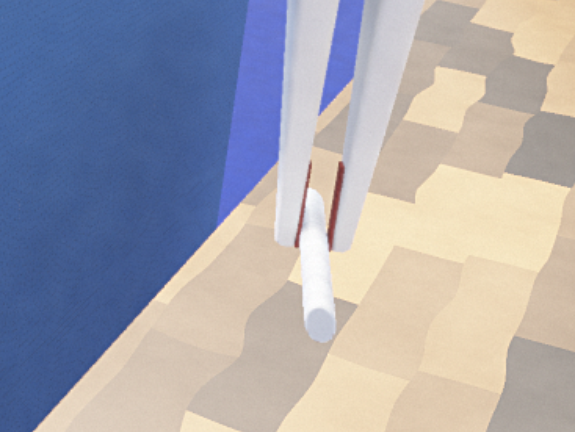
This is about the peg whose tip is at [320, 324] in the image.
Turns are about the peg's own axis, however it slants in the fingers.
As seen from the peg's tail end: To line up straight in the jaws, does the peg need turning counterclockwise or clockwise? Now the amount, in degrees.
21 degrees counterclockwise
